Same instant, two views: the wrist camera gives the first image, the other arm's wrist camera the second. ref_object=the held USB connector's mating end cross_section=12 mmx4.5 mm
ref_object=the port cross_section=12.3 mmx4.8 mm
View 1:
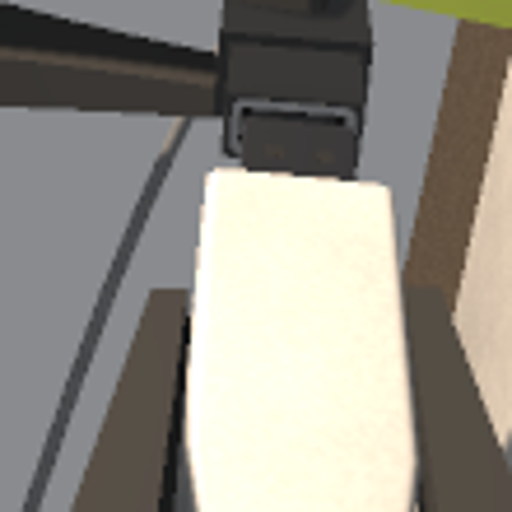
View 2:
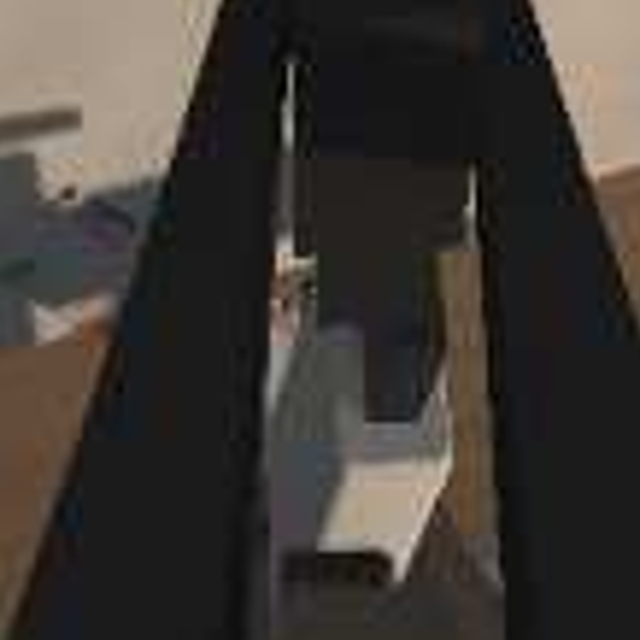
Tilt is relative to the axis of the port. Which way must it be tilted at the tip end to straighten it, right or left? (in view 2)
left

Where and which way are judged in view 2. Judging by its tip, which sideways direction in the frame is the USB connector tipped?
Right

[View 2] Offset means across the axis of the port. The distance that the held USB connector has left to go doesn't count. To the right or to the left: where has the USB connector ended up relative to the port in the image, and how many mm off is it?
To the right, 3.7 mm

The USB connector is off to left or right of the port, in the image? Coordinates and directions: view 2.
Right
